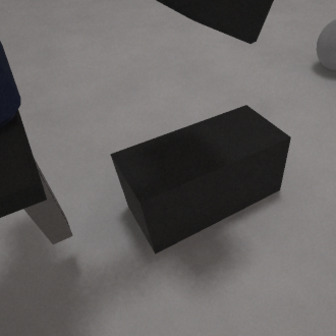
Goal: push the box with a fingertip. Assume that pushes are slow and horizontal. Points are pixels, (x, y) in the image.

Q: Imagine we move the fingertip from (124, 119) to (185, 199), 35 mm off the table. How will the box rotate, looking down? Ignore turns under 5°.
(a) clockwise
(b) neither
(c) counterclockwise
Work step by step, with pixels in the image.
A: In the image, it goes mostly down.
The center of mass is at (204, 174). Projected to the push's height, it's at (203, 157).
The push's line passes left of the center of mass.
Pushing down, left of the center of mass, turns it counterclockwise.
Answer: c
